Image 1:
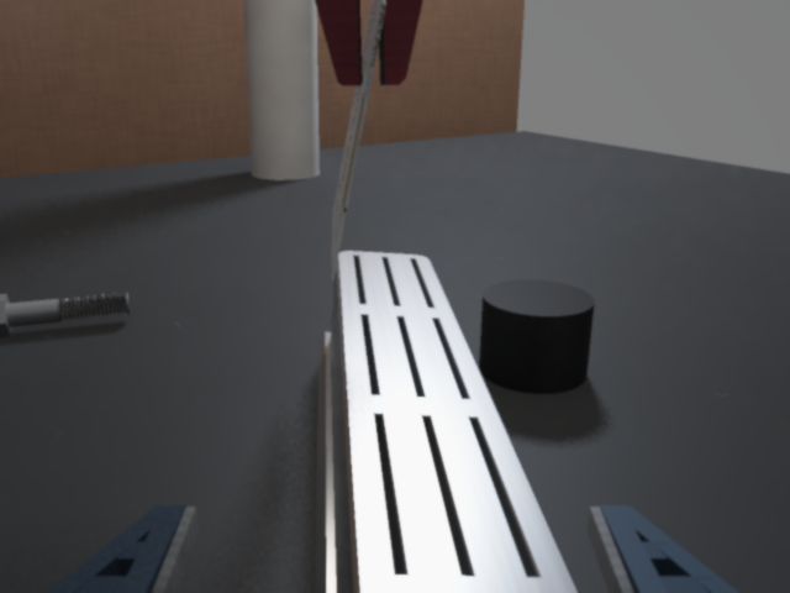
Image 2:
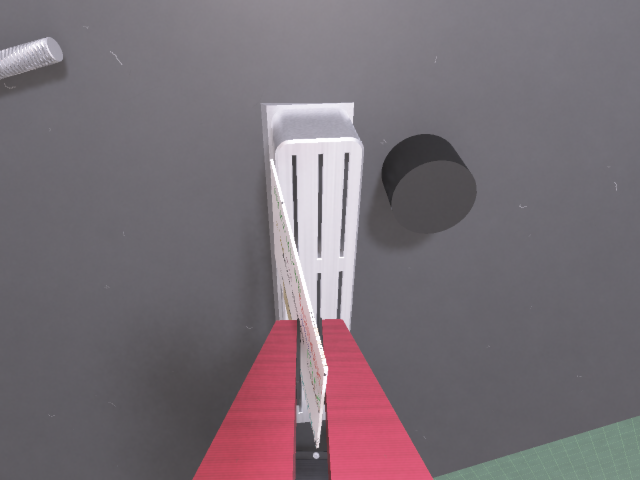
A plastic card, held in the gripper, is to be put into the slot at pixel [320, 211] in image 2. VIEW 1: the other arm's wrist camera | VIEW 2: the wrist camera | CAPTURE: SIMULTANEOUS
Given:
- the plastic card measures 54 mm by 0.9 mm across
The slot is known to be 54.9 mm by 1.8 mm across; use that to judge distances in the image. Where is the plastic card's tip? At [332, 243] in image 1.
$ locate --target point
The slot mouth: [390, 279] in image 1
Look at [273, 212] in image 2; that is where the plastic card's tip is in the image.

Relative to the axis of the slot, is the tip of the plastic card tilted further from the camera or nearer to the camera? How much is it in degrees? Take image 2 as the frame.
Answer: 11 degrees nearer
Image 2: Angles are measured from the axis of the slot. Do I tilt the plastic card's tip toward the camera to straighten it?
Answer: No.
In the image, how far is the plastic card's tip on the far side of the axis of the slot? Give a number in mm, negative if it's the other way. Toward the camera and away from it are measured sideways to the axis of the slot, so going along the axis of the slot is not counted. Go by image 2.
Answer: -9.3
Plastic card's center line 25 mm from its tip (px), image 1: [345, 177]
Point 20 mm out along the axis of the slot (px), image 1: [395, 223]
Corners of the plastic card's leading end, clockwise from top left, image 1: [332, 214], [334, 215], [333, 278], [330, 277]
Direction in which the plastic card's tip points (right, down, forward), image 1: [-0.20, 0.86, 0.47]
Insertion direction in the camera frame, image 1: [-0.09, 0.94, 0.32]
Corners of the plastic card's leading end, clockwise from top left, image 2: [270, 162], [272, 161], [276, 253], [274, 253]
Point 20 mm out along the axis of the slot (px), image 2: [326, 237]
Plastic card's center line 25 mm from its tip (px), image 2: [284, 257]
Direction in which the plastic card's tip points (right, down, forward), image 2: [-0.23, -0.71, 0.66]
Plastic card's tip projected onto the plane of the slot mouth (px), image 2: [272, 200]
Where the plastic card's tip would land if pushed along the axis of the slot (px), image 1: [331, 269]
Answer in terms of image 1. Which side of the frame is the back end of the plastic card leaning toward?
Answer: Right
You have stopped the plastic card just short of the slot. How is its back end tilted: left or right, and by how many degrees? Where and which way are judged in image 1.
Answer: Right, 7°
